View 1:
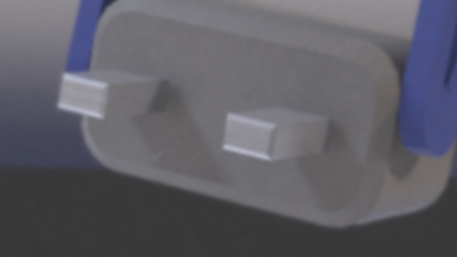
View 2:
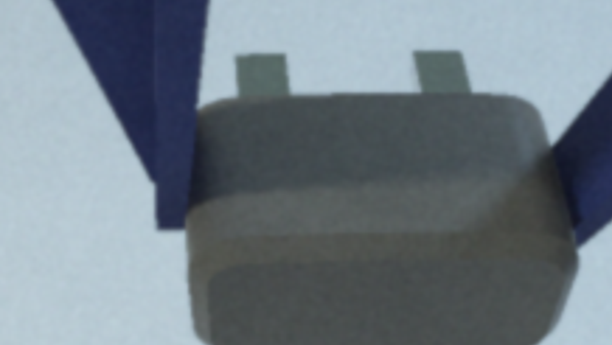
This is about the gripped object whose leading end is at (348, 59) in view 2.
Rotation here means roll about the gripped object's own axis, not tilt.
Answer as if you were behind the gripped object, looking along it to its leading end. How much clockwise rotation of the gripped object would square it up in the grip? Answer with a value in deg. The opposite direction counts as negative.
6

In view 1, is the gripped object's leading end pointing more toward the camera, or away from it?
Toward
